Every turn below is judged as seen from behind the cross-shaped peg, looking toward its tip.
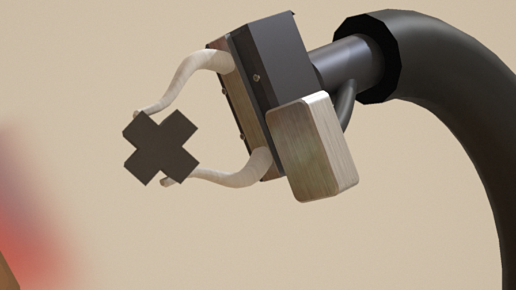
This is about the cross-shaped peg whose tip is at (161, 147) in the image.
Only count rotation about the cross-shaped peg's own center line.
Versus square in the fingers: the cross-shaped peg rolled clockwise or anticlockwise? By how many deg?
clockwise, 25.5 degrees

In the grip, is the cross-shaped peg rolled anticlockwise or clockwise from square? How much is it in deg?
clockwise, 25.5 degrees
